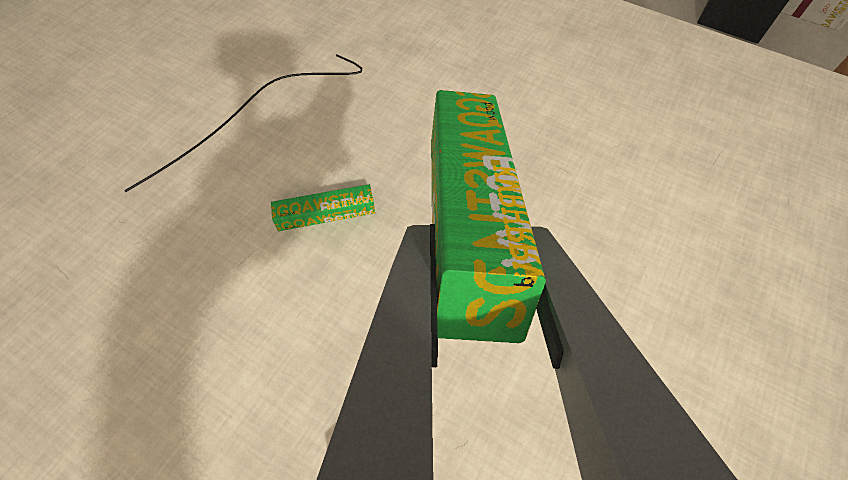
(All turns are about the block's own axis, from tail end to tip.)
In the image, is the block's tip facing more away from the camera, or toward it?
away

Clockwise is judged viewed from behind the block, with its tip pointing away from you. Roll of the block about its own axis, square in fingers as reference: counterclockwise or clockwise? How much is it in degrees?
clockwise, 5°

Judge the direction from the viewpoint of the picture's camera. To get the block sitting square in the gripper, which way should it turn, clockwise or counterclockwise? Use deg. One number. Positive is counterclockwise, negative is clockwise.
5

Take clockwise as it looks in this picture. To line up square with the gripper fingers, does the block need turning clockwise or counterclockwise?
counterclockwise
